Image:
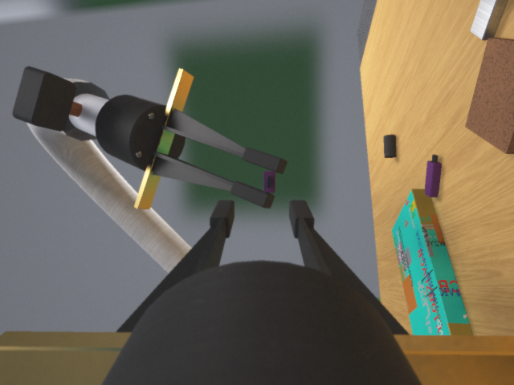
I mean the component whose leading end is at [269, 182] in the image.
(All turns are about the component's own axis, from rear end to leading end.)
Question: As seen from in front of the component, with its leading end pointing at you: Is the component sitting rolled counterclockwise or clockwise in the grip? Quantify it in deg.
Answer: Counterclockwise, 21°
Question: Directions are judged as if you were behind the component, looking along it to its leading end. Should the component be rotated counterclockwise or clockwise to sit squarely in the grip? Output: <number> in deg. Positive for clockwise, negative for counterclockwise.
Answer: -21
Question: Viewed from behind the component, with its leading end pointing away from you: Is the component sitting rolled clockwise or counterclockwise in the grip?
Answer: Clockwise
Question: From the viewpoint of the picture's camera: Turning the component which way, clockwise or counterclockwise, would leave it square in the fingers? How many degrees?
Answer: Clockwise, 21°
